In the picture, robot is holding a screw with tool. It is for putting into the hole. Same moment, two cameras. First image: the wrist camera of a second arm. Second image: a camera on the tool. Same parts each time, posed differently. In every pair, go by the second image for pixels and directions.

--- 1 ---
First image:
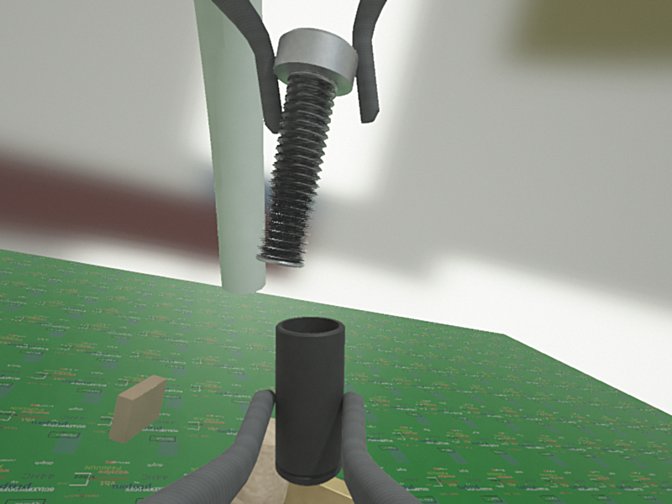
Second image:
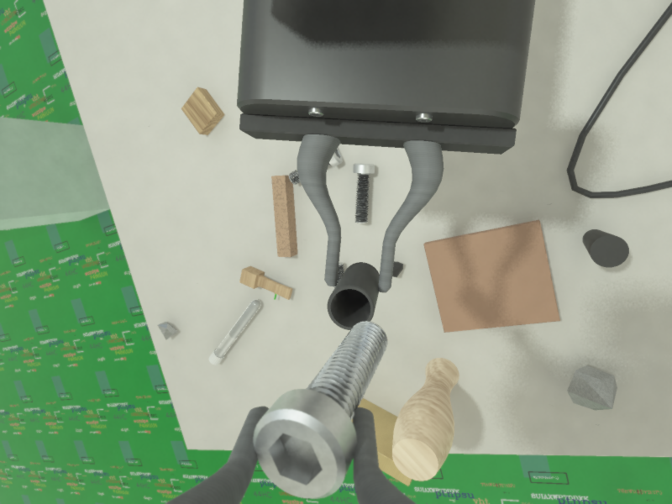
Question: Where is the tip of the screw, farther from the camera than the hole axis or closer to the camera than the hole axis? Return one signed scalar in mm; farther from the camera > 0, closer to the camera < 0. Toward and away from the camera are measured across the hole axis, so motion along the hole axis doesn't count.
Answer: 2
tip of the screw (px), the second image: x=368, y=338
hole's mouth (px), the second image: x=350, y=308

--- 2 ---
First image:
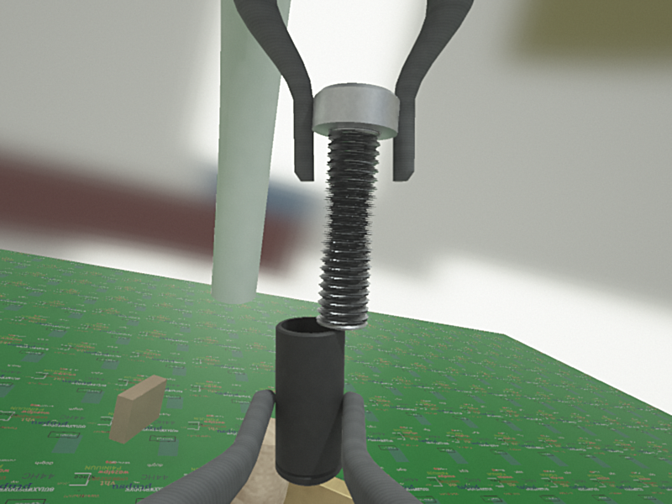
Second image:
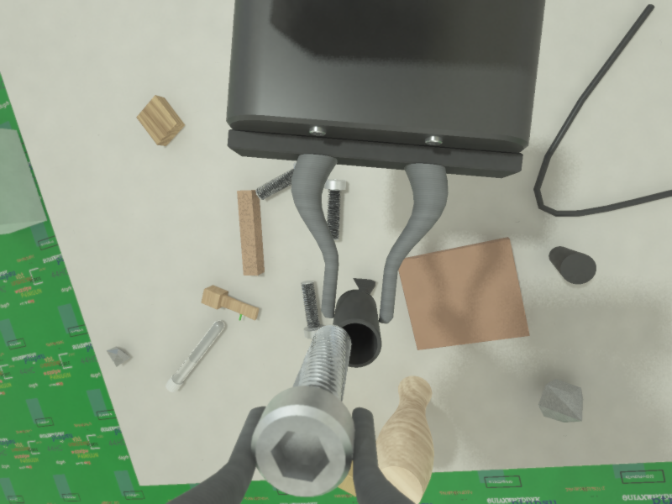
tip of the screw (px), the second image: x=332, y=342
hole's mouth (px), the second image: x=355, y=344

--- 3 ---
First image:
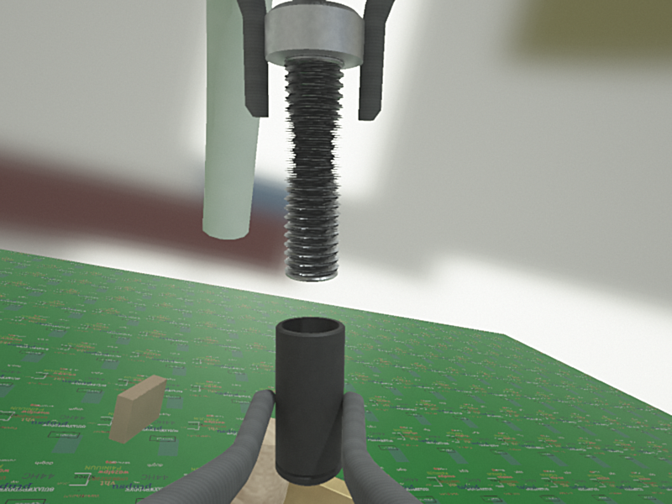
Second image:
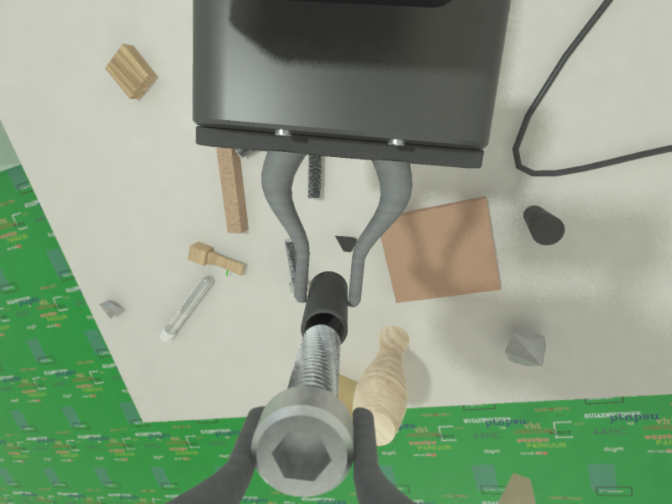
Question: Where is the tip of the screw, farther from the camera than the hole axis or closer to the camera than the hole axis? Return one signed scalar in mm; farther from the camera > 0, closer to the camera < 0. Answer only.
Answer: -3
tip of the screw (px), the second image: x=321, y=342
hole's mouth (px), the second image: x=324, y=330

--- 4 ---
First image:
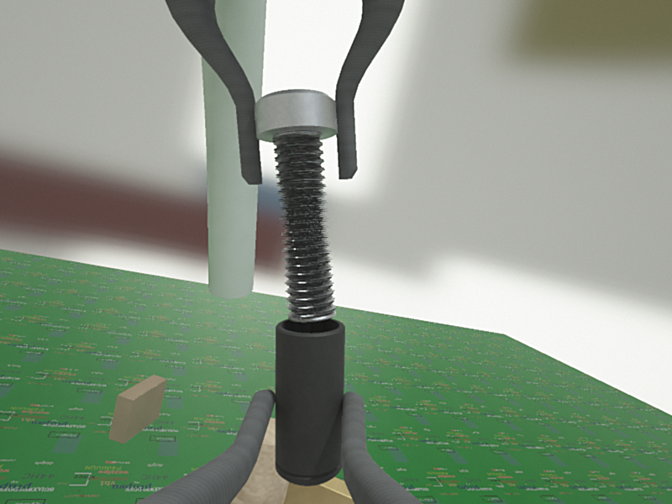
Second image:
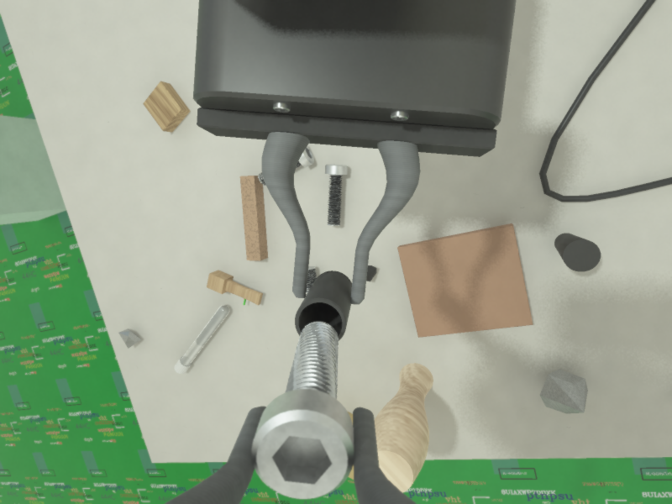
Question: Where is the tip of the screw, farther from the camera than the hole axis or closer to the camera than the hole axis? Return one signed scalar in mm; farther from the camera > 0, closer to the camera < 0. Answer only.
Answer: 5
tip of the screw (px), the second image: x=318, y=338
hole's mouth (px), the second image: x=320, y=323

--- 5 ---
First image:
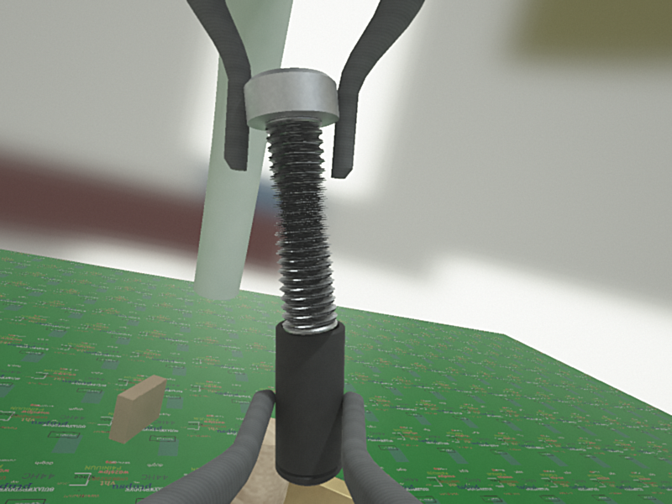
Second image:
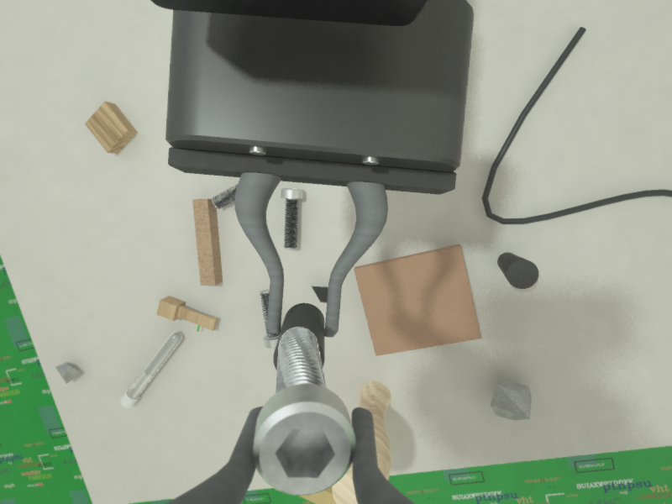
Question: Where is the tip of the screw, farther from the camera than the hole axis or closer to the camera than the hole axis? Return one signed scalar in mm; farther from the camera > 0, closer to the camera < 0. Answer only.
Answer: -5
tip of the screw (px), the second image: x=298, y=344
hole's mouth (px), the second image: x=298, y=359
